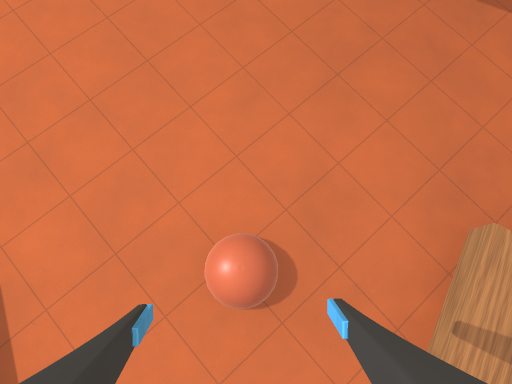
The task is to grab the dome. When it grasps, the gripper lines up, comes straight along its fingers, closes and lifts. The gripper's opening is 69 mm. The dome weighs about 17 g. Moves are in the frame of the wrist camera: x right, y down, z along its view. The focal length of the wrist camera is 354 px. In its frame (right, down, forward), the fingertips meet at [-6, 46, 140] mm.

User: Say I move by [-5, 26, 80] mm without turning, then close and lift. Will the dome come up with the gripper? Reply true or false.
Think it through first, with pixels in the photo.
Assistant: Open fingertips: [183, 310] and [294, 306]
Their height above the table: 5 mm
Way in: clear.
The fingers overlap it by 4 mm from their tips.
They only catch its edge, so the first finger pushes it aside.
Answer: false

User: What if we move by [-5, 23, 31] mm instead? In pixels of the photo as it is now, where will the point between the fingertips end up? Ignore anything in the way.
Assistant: [233, 334]
